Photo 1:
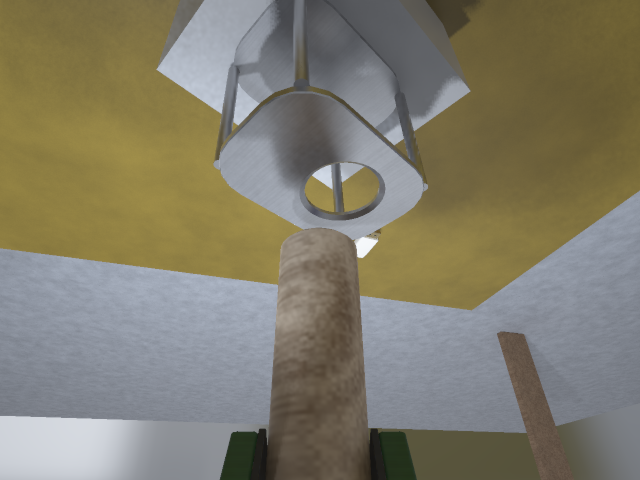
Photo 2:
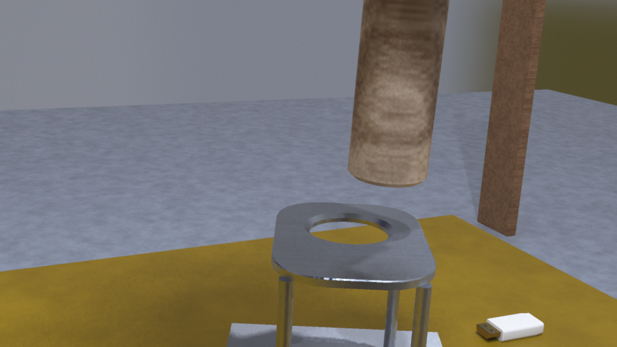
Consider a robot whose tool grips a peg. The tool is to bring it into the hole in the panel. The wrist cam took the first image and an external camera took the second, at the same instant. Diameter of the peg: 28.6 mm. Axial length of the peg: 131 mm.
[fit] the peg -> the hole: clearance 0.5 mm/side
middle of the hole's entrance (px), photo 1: (342, 193)
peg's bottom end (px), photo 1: (318, 248)
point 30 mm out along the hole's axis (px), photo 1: (348, 257)
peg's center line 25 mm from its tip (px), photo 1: (318, 308)
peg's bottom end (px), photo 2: (386, 176)
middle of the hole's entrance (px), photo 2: (349, 227)
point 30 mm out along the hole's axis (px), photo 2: (354, 148)
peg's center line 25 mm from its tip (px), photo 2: (394, 108)
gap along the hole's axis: 21.0 mm
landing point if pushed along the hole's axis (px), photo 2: (382, 231)
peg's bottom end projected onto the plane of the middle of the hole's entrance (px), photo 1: (316, 206)
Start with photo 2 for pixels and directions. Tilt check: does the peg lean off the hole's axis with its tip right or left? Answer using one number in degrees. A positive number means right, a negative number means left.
-2
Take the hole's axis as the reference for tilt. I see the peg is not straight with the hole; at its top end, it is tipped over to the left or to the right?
It is tipped to the right.
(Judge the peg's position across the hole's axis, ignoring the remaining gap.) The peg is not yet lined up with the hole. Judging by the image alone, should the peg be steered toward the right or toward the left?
Toward the left
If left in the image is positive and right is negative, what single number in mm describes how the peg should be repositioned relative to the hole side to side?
+12.1 mm
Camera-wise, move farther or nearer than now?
Farther
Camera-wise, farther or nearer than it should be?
Nearer
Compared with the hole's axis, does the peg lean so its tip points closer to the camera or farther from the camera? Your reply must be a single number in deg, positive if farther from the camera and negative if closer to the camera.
1
